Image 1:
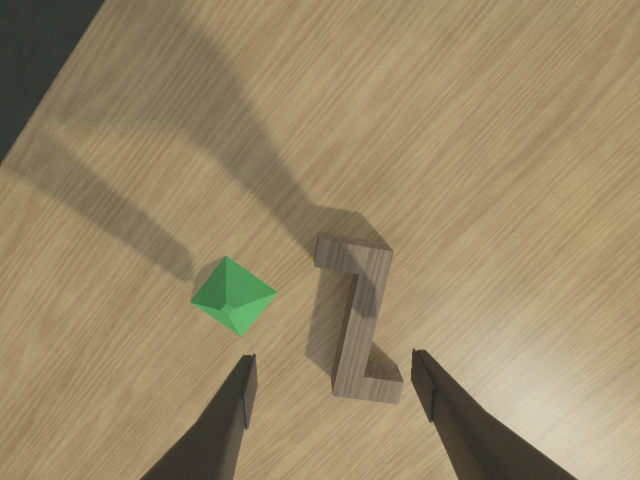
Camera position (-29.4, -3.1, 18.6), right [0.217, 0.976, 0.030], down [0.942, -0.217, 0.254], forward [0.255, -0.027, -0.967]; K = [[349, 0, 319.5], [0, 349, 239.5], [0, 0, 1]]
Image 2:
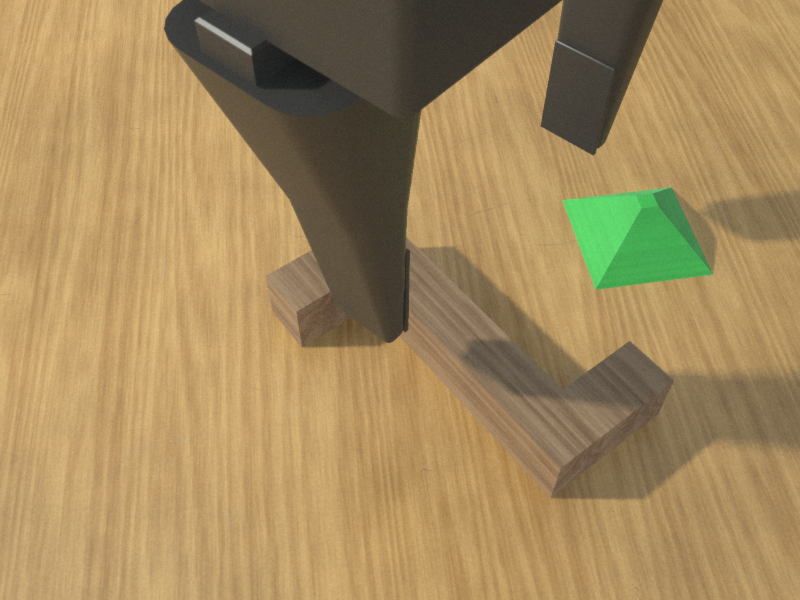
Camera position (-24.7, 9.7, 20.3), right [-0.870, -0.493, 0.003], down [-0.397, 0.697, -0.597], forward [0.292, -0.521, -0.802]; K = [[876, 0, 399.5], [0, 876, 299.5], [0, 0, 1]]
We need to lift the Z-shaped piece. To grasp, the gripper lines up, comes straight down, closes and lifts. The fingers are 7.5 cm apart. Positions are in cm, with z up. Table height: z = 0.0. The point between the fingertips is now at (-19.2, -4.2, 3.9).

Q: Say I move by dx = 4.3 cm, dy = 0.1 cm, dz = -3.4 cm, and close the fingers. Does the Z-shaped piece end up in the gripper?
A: No.
